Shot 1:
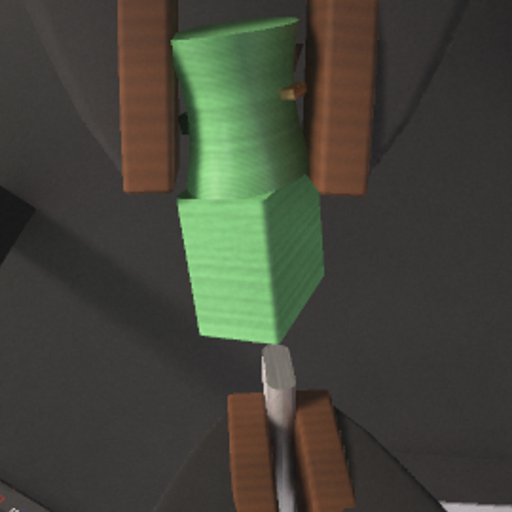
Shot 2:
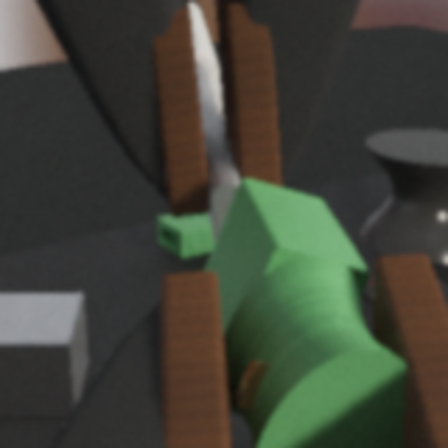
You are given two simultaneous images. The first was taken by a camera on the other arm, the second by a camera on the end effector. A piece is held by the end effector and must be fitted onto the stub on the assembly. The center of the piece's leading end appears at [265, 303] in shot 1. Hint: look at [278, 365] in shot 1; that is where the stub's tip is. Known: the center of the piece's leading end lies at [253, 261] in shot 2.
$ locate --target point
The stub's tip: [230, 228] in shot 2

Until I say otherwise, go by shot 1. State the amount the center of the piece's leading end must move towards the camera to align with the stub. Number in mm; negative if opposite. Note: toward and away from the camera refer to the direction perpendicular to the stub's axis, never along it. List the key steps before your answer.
Shot 1: leading end at [265, 303], stub at [278, 365]
Shot 2: leading end at [253, 261], stub at [230, 228]
Let g be the gap along the axis, d the offset away from shot 1's camera, and s the offset to the right in shot 1
s ≈ -1.8 mm
In shot 1 it looks 9.9 mm out along the axis: 0.86 g + 0.51 d = 9.9
In shot 2 it looks 5.3 mm out along the axis: 0.49 g + 0.85 d - 0.18 s = 5.3
Solving: g = 12.2 mm, d = -1.2 mm
=> -1.2
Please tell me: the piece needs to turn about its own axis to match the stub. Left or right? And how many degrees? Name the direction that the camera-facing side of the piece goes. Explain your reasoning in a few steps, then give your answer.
Across its leading end, its midline runs from [228, 299] to [304, 307]
Matched to the stub, that would run from [225, 307] to [306, 298]
So it's rolled about 25° left
=> 25° right
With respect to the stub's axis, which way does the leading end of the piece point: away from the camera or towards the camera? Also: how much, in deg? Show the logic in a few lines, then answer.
If it were straight, the piece would be seen about 65° from end-on
It's seen about 62° from end-on
Its tail end leans 65 - 62 = 3° towards the camera, so its leading end points away from the camera
=> 3° away
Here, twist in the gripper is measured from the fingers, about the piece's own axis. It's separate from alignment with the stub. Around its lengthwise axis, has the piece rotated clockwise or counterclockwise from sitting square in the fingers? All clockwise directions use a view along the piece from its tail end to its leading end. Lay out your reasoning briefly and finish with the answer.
Across its leading end, its midline runs from [228, 299] to [304, 307]
Square in the fingers, that would run from [225, 307] to [306, 298]
So it's rolled about 25° clockwise
=> clockwise
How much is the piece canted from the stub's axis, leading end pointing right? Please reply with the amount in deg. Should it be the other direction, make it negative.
4
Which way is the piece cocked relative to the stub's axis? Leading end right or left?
right
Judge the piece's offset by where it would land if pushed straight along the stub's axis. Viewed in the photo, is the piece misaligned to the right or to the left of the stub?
Left
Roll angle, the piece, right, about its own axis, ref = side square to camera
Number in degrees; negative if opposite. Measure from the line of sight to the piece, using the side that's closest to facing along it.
-23
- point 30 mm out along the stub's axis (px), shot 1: [274, 192]
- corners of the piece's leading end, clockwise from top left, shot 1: [254, 268], [325, 274], [279, 346], [197, 336]
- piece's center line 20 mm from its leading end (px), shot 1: [252, 182]
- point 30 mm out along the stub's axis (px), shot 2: [257, 342]
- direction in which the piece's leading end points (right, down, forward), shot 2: [-0.16, -0.52, 0.84]
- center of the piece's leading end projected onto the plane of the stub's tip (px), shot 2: [242, 220]
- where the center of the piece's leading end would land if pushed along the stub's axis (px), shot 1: [267, 369]
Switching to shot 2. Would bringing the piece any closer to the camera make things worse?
Yes
